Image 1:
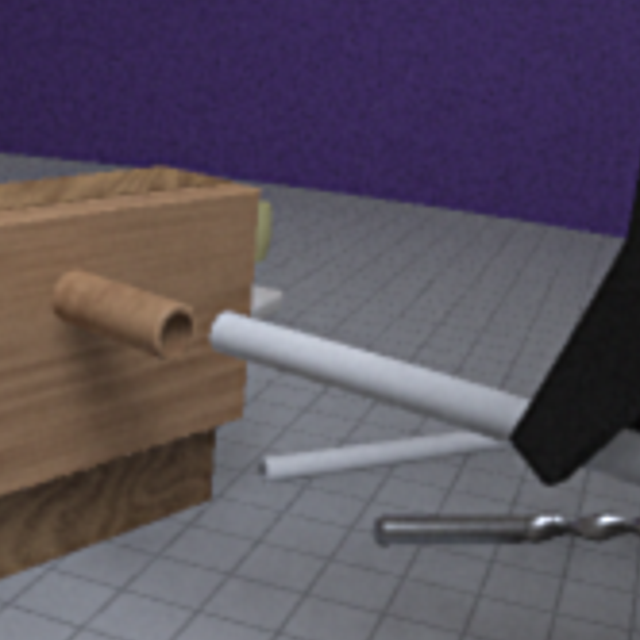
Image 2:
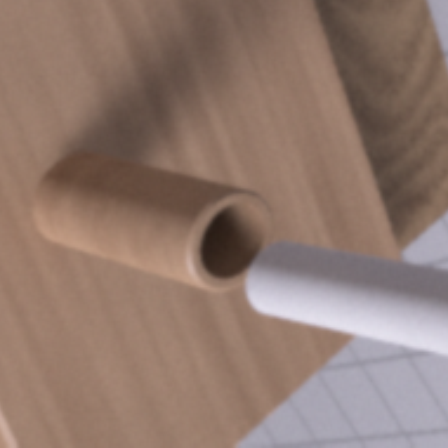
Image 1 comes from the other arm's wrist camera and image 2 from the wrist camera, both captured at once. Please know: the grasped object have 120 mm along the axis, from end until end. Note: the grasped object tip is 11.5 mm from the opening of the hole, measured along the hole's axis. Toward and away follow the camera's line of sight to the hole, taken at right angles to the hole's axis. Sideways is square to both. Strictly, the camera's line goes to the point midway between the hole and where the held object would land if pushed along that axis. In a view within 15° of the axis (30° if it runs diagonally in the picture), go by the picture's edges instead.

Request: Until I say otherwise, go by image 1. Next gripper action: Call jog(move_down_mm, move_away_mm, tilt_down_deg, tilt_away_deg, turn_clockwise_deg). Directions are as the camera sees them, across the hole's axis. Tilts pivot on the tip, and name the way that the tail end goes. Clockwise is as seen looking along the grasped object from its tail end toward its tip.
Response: jog(2.9, 1.1, 2, -4, 0)
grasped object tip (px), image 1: (224, 332)
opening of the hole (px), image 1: (177, 333)
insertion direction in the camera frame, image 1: [-0.66, -0.29, 0.69]
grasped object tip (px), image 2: (277, 277)
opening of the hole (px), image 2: (233, 240)
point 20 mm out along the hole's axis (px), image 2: (355, 274)
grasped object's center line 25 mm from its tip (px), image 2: (440, 310)
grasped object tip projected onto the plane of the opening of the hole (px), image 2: (209, 257)
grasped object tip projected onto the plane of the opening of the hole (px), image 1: (178, 316)
